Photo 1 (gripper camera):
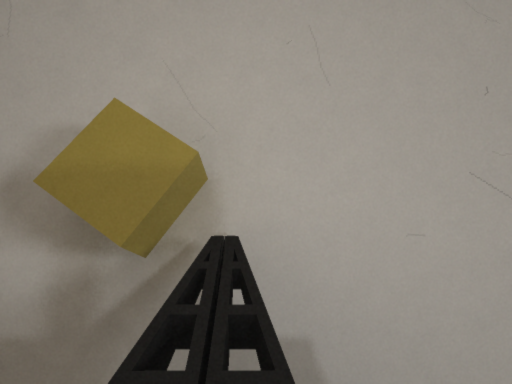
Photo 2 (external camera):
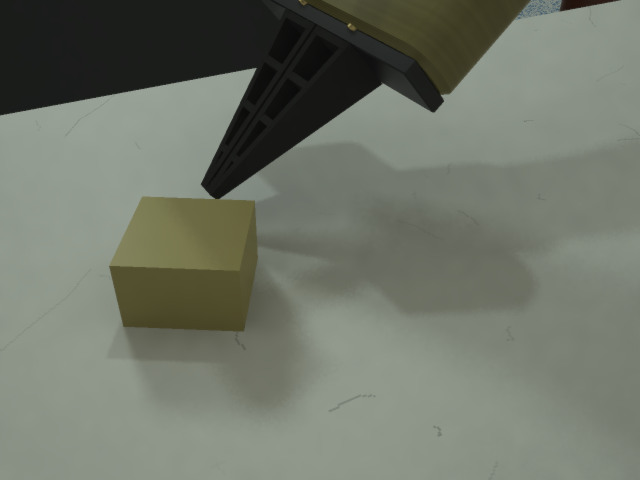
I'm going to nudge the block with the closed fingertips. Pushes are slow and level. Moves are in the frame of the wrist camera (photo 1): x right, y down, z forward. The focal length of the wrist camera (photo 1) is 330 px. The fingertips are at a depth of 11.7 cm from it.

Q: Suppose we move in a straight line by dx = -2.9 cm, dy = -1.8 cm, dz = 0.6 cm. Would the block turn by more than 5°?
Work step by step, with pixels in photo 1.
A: The push goes from (225, 240) to (147, 190).
In photo 1, it goes mostly left.
The center of mass is at (130, 180).
The push's line passes through the center of mass.
Pushing left, through the center of mass, slides it with almost no turn.
Answer: No.

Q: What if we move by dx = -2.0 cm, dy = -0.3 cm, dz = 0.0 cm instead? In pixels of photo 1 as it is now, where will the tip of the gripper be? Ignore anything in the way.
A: (168, 232)
